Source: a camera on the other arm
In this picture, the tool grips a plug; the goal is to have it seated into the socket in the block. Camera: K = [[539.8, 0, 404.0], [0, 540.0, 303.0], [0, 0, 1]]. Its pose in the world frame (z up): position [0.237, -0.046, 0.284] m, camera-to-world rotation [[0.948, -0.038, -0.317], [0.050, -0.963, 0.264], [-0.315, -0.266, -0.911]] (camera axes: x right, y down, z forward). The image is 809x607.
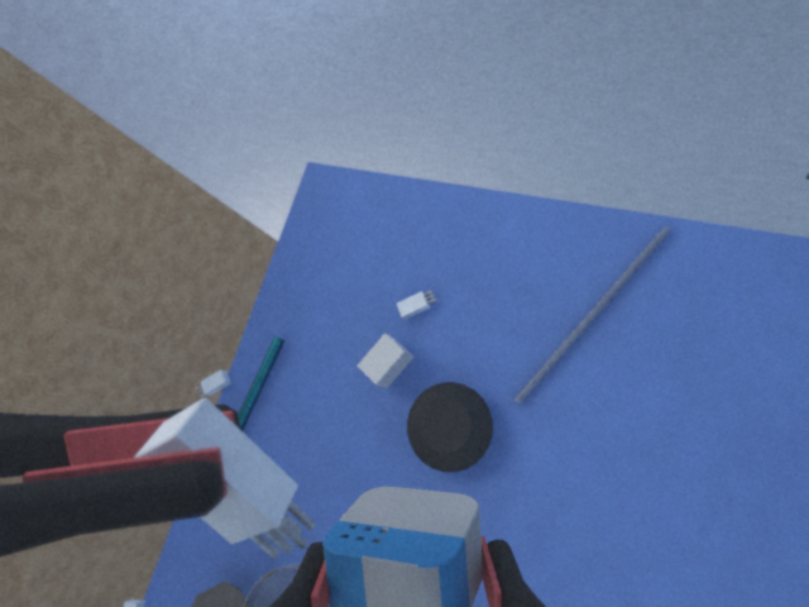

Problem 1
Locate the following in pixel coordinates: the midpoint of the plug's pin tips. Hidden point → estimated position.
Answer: (294,540)

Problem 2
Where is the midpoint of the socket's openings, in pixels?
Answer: (364,532)

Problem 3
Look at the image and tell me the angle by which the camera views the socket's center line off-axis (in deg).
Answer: 60°

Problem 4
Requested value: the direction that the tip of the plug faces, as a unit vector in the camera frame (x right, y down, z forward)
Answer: [0.61, 0.73, 0.29]

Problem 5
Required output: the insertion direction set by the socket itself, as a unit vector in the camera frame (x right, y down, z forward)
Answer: [0.08, 0.99, 0.14]

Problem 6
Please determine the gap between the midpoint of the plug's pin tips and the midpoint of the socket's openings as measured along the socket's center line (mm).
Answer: 11.1 mm

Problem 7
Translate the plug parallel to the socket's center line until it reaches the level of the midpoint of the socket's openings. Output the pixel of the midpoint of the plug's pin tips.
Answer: (302,602)

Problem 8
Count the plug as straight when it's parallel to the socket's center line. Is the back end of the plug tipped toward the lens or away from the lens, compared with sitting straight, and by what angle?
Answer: Toward the lens, 6°

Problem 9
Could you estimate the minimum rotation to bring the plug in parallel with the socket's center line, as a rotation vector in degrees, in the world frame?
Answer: [-21, 12, -26]

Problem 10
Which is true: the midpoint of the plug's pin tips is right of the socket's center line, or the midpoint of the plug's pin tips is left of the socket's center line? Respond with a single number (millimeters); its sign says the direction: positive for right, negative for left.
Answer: -12.7

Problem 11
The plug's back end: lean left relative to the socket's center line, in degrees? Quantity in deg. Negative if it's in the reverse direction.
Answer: 35

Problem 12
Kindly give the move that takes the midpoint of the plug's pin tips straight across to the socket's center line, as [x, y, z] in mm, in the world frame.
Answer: [2.6, 8.9, -19.7]

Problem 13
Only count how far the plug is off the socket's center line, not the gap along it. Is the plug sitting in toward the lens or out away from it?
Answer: in

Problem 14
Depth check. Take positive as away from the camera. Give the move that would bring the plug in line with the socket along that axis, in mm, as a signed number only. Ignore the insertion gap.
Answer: +17.7

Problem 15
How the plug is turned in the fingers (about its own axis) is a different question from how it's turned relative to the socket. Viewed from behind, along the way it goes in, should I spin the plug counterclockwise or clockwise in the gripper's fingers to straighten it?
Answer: counterclockwise

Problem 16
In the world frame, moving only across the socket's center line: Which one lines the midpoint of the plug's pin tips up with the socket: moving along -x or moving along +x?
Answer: +x
